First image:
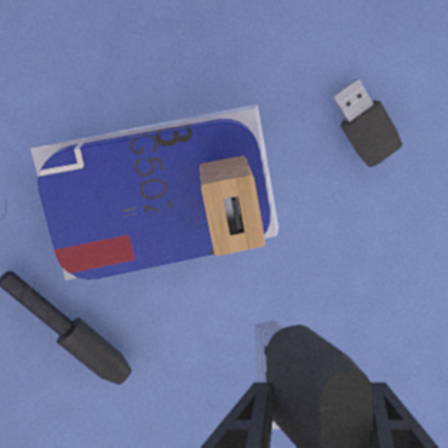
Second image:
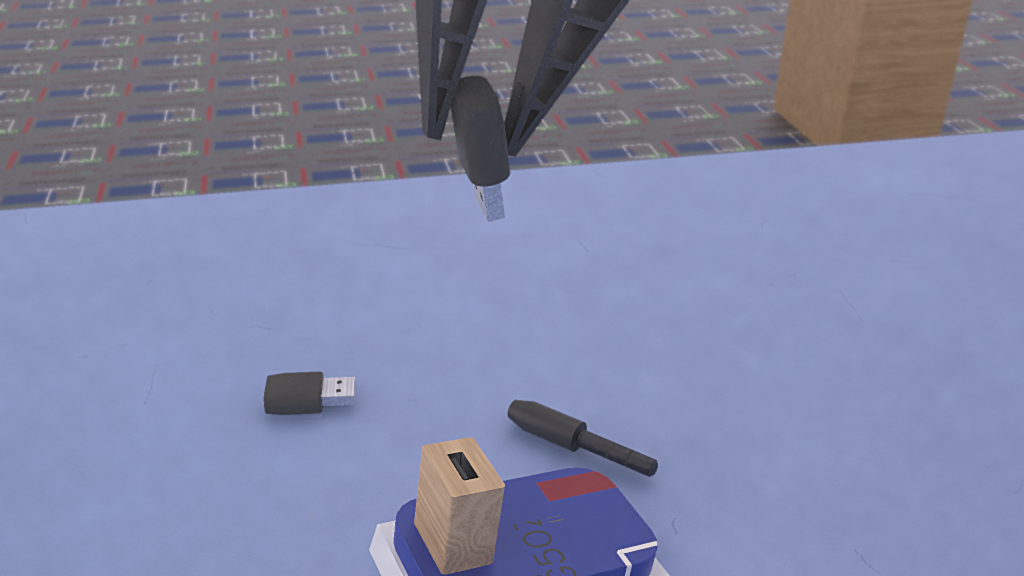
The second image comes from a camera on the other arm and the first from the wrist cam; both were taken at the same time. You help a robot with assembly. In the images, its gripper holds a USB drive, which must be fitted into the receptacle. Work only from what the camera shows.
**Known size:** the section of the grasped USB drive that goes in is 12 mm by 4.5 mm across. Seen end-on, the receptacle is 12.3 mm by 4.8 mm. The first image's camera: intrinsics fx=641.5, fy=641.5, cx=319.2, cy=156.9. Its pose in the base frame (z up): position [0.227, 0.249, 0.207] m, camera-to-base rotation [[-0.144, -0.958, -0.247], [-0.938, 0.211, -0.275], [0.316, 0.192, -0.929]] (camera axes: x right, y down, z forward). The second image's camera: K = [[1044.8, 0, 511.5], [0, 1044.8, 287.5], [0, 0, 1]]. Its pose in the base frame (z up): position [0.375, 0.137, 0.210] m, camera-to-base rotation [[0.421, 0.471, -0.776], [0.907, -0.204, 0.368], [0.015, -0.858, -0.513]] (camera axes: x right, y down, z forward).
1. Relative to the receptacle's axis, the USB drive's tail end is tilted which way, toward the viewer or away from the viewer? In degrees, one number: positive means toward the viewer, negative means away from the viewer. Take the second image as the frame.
12

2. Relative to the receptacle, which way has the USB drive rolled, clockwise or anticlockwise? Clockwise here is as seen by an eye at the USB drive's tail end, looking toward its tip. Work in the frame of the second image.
clockwise

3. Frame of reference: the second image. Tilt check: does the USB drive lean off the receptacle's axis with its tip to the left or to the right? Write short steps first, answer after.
Tip at [490, 207]
30 mm back along its center line: [475, 101]
If it were straight, that would be at [504, 91]
The difference has a component of 27.9 px to the left
At about 4.29 px/mm, that's 27.9 / 4.29 = 6.5 mm
Its tail end leans asin(6.5 / 30) = 13° that way, so its tip points to the right
Final answer: right

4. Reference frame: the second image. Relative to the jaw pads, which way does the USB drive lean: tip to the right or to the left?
right

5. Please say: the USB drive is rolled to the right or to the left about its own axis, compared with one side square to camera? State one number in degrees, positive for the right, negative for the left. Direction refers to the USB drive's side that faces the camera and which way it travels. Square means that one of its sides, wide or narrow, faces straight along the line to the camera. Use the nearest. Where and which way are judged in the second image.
12

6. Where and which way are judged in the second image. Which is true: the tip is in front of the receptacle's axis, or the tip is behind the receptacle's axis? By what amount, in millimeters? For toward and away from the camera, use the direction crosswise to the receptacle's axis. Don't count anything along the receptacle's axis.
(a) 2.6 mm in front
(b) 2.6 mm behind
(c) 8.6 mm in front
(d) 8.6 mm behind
b

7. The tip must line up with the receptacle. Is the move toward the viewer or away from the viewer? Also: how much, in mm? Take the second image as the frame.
2.6 mm toward
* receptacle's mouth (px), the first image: [234, 216]
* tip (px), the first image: [266, 351]
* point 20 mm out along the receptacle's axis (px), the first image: [239, 237]
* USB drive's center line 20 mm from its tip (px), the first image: [311, 392]
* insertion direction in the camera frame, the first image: [-0.20, -0.22, 0.96]
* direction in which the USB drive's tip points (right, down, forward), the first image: [-0.45, -0.07, 0.89]
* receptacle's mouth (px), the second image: [462, 465]
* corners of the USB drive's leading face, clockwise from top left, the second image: [475, 197], [492, 193], [505, 218], [488, 222]
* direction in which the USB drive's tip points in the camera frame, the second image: [0.10, 0.77, 0.63]
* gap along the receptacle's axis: 78.3 mm
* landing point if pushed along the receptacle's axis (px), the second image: [458, 459]
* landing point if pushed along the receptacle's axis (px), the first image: [236, 224]

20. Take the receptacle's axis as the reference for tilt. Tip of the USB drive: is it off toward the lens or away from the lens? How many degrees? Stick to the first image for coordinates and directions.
Away from the lens, 4°

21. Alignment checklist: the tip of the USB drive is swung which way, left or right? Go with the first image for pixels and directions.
left

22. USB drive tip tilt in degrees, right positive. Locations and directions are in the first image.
-17
